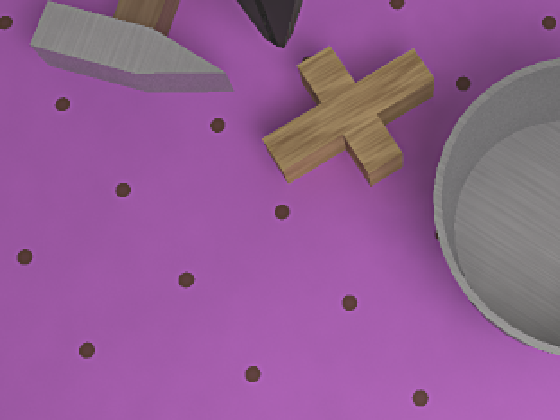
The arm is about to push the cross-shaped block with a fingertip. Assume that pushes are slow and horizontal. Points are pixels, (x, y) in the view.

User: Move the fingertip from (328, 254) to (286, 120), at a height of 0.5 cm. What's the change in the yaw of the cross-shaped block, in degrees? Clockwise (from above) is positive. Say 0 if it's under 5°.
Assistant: 42
